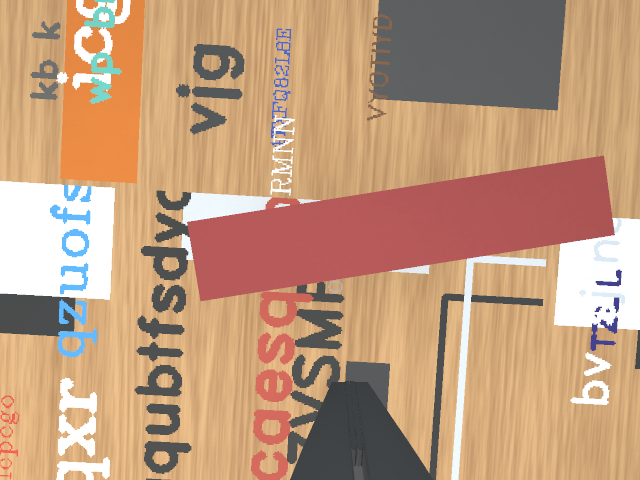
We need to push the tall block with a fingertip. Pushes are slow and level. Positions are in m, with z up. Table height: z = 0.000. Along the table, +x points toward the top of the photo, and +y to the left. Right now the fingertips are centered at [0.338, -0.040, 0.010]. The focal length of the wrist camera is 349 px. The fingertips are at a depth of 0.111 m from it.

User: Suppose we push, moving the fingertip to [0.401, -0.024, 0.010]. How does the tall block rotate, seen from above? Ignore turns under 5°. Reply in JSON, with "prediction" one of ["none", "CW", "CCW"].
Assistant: {"prediction": "CW"}

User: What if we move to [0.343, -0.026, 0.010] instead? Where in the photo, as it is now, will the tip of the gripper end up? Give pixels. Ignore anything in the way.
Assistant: [307, 372]
